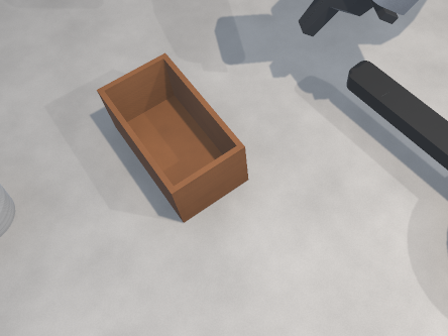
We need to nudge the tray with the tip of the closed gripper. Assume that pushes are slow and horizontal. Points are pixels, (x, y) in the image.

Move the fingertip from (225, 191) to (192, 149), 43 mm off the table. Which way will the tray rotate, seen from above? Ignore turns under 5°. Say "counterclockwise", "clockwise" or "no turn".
no turn
